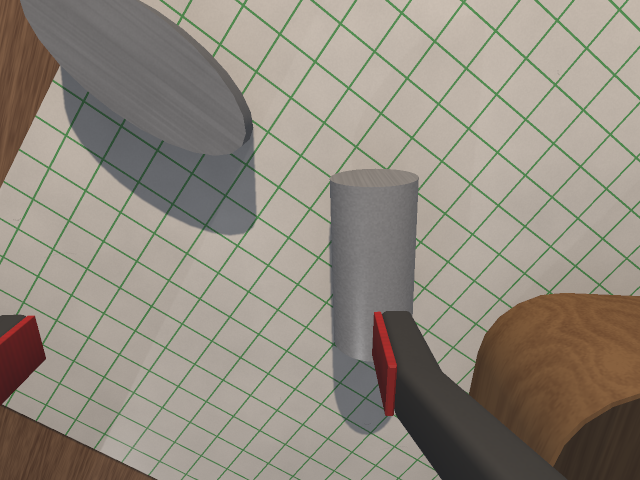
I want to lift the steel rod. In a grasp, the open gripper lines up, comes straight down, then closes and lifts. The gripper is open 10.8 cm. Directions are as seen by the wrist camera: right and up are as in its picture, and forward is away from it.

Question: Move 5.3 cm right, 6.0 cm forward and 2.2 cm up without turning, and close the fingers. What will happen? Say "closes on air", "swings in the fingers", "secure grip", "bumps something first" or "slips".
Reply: secure grip

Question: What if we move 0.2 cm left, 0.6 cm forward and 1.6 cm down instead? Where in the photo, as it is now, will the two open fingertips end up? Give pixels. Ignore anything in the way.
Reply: (48, 380) and (365, 376)

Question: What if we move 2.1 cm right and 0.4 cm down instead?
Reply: (106, 349) and (437, 345)
